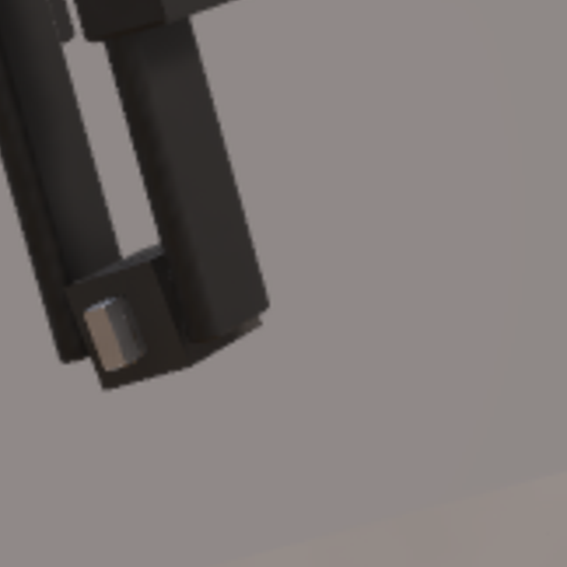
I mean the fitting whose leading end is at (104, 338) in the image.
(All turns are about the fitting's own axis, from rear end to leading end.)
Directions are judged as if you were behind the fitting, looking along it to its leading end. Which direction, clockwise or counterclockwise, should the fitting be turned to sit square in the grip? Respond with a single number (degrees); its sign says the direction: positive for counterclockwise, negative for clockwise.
6
